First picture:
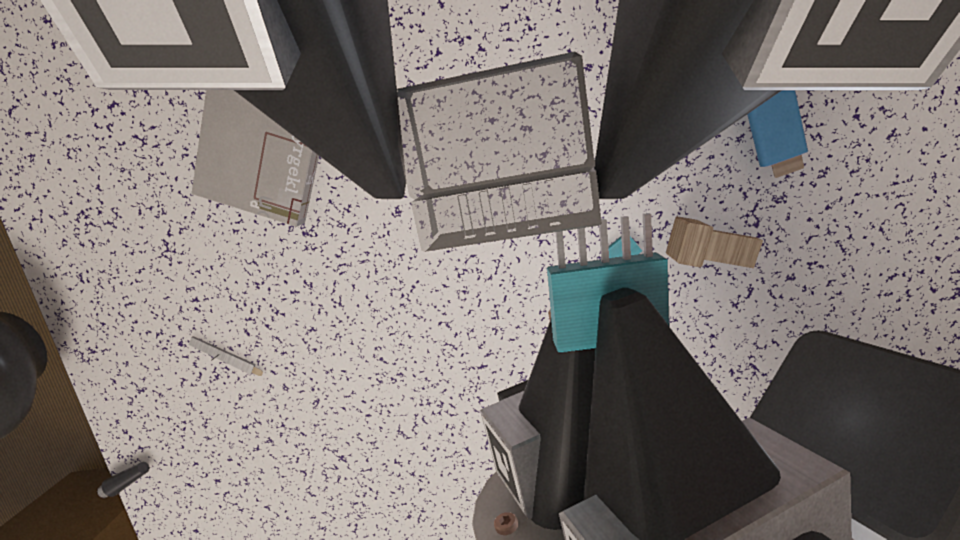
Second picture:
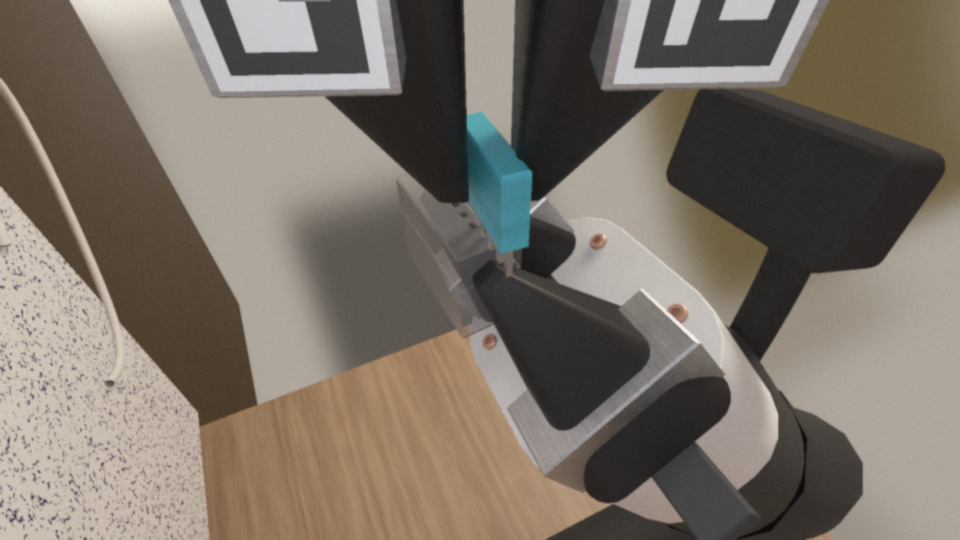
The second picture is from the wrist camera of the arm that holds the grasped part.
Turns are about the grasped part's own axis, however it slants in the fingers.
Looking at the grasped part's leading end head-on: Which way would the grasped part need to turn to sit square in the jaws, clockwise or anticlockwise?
Anticlockwise
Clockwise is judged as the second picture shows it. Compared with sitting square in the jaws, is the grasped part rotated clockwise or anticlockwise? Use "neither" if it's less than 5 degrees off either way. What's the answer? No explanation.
Anticlockwise
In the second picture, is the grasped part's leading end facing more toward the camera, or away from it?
Away
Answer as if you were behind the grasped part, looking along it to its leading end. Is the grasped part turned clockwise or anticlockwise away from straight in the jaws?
Anticlockwise
